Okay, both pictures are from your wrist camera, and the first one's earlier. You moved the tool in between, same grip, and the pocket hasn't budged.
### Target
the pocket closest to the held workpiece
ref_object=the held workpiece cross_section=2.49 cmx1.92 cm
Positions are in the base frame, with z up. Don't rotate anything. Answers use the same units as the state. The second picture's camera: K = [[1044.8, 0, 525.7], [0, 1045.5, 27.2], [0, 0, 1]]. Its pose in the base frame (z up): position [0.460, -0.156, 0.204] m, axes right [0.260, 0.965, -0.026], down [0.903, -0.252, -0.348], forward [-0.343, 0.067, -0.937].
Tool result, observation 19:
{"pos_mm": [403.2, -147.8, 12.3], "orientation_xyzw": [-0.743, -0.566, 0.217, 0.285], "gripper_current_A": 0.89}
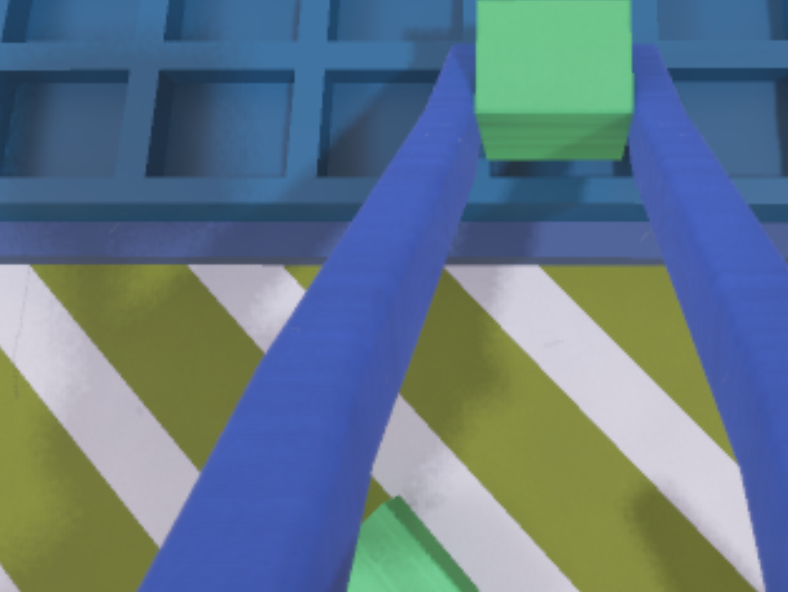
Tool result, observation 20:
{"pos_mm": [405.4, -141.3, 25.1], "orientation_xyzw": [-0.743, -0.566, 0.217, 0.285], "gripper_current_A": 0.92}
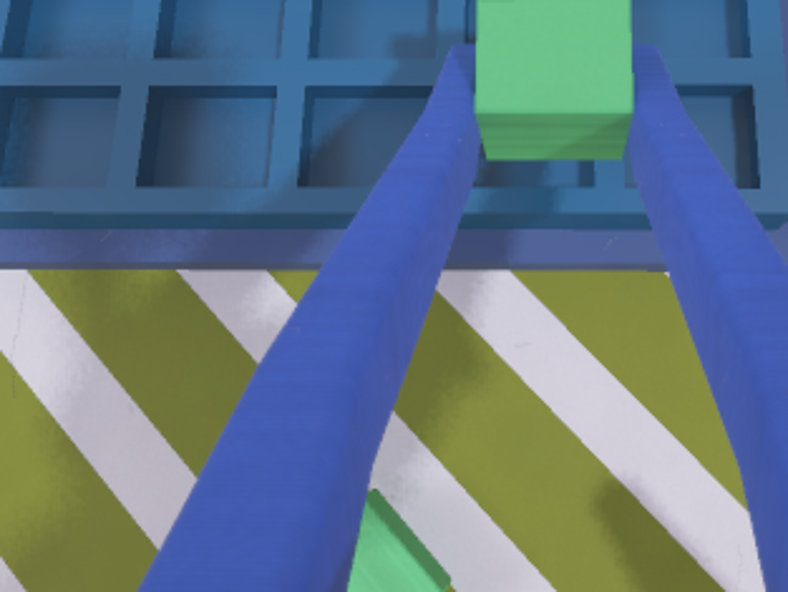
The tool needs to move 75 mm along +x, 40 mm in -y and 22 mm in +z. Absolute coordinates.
[480.4, -181.3, 47.1]
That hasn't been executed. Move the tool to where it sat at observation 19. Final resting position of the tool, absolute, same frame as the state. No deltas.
[403.2, -147.8, 12.3]
